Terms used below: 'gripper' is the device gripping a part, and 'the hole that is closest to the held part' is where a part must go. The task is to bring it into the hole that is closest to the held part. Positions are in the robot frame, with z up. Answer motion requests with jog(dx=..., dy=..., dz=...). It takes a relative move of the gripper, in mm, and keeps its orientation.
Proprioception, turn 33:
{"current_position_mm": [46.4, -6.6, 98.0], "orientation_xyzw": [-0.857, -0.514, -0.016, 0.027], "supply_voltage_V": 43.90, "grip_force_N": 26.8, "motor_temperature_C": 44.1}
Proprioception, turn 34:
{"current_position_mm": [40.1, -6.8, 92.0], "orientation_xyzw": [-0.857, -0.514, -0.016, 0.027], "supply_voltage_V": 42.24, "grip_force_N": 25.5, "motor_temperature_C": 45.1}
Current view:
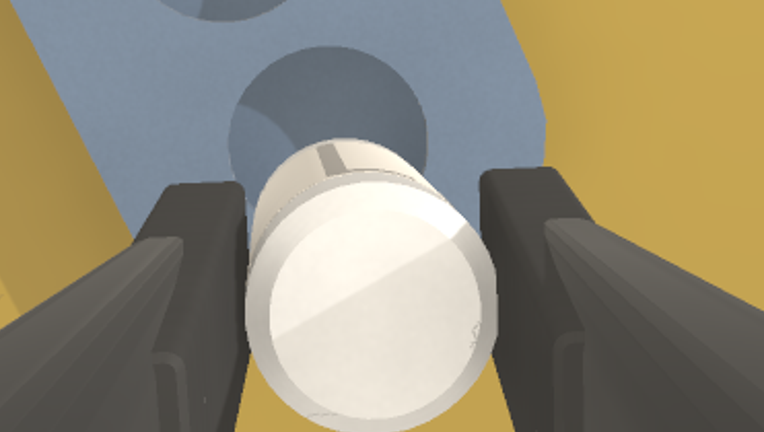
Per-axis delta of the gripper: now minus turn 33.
[-6.3, -0.2, -6.0]
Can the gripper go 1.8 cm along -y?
jog(dx=0.0, dy=-18.0, dz=0.0)
